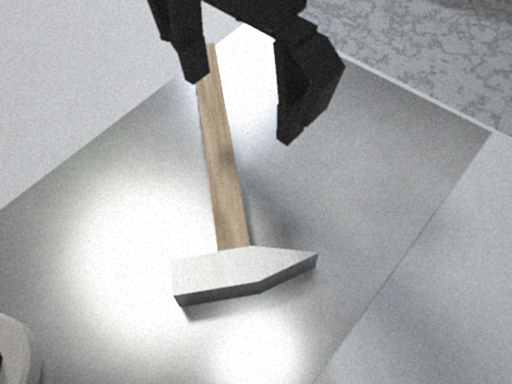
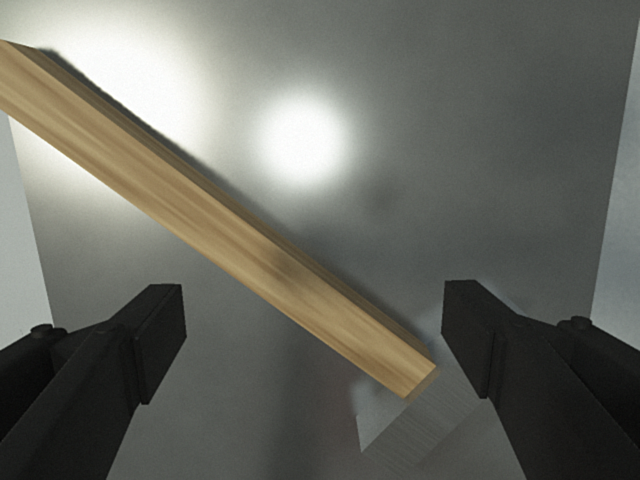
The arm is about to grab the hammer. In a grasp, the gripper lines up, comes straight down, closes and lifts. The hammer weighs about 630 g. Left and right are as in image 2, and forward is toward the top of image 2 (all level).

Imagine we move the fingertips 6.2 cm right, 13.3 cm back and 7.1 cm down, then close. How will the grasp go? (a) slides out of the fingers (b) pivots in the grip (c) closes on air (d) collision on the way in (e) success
a
